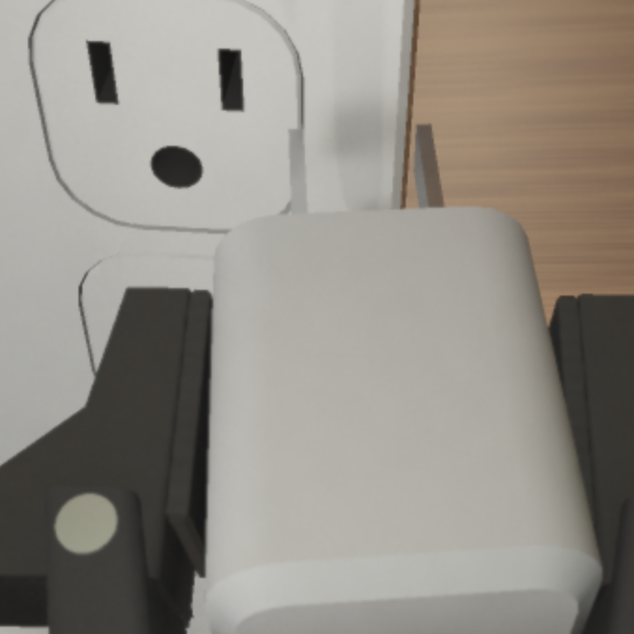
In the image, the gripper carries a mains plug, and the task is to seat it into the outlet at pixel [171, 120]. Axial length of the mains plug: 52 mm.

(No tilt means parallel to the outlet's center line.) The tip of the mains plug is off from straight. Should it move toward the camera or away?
away
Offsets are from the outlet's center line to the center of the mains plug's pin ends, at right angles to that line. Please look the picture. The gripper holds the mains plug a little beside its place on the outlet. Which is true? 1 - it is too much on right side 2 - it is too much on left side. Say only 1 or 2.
1
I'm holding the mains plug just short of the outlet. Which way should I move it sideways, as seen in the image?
Left.
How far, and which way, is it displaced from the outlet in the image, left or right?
20 mm right
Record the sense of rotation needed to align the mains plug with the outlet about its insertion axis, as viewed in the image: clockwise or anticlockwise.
clockwise
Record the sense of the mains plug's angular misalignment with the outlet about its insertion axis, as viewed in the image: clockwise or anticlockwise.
anticlockwise
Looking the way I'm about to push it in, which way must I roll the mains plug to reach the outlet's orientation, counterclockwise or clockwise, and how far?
Clockwise, 2°.
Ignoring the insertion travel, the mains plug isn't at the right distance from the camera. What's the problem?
It's too far from the camera.
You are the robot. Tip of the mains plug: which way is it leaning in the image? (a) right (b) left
b
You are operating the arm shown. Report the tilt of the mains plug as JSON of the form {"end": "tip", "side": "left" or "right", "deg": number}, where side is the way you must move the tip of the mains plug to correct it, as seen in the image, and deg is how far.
{"end": "tip", "side": "right", "deg": 8}
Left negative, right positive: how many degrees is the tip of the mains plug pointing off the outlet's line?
-8°
